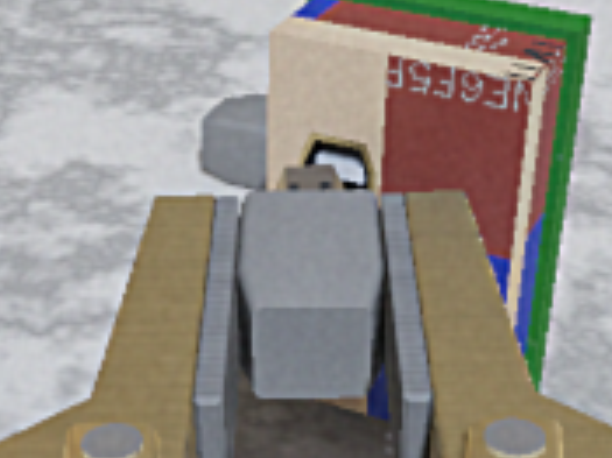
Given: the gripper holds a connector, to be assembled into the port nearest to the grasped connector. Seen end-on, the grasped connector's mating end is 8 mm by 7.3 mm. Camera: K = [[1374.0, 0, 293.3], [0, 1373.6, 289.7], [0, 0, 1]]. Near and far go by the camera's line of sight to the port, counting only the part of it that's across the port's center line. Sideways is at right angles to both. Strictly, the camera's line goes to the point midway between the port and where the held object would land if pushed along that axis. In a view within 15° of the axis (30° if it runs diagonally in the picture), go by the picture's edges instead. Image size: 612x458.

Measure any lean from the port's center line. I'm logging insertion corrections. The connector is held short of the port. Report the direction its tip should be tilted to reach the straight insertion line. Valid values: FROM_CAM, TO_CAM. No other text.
TO_CAM
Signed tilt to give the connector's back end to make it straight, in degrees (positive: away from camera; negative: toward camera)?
+17°
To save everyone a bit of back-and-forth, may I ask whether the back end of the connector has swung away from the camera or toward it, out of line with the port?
Toward
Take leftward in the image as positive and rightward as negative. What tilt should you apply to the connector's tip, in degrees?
-19°
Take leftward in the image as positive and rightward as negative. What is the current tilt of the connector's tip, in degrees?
19°
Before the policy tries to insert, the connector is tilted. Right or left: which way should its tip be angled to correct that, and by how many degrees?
Right, 19 degrees
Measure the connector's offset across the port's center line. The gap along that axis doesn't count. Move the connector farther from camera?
Yes
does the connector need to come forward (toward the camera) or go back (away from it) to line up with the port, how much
back, 1.0 mm
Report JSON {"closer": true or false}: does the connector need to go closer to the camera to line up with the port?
{"closer": false}
